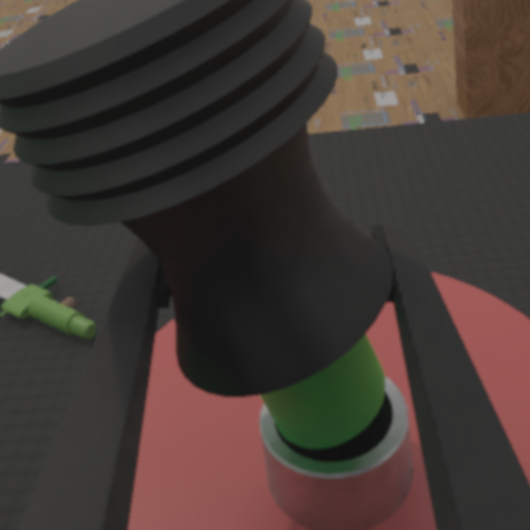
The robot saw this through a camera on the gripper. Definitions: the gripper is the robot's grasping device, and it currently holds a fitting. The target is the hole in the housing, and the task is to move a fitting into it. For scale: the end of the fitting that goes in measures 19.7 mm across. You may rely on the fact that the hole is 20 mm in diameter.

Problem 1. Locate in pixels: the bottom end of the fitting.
(331, 399)
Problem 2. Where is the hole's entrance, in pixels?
(333, 412)
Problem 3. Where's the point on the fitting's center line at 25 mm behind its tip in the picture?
(271, 281)
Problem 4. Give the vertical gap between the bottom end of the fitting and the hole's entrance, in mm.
2.8 mm
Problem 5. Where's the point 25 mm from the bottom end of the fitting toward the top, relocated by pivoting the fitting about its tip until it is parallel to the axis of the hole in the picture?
(316, 270)
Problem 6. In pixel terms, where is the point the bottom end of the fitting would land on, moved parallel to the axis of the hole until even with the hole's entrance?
(333, 412)
